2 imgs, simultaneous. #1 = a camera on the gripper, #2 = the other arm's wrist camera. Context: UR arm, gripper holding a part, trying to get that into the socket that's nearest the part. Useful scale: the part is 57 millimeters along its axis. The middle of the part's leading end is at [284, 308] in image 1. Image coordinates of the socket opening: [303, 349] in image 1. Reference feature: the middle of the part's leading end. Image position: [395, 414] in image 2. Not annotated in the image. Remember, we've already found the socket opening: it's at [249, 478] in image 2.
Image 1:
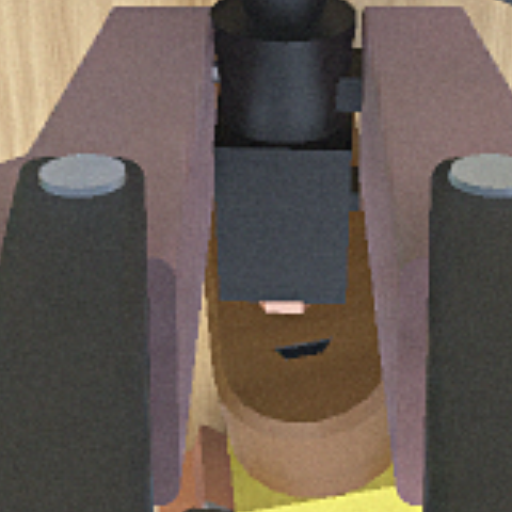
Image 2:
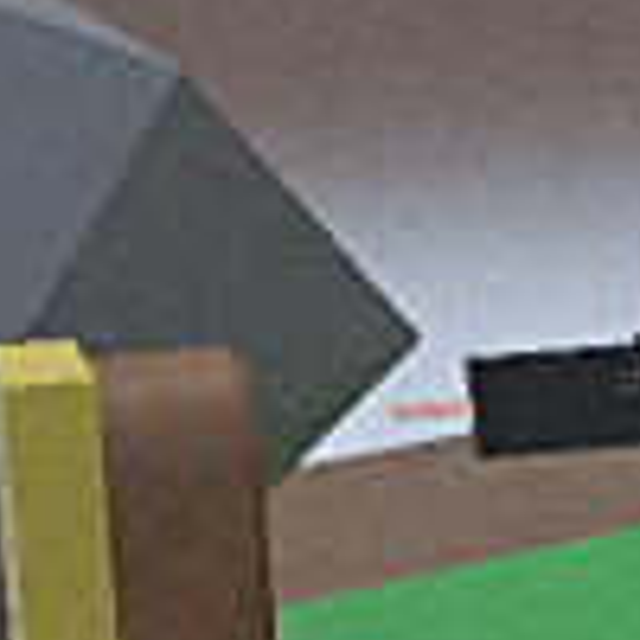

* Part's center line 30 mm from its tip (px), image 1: [283, 58]
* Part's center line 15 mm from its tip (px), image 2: [612, 395]
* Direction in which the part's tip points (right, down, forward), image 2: [-0.99, 0.09, -0.10]
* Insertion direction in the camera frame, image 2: [-0.97, 0.09, -0.22]
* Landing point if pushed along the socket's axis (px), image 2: [244, 428]
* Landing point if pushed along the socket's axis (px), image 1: [298, 379]

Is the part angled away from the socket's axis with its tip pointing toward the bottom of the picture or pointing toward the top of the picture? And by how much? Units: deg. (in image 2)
Up, 0.4 deg

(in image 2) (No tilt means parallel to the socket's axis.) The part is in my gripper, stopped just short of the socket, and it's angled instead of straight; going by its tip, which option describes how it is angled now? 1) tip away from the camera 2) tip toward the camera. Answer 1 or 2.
1

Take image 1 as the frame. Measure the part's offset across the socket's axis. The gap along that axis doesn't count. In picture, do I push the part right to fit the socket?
Yes
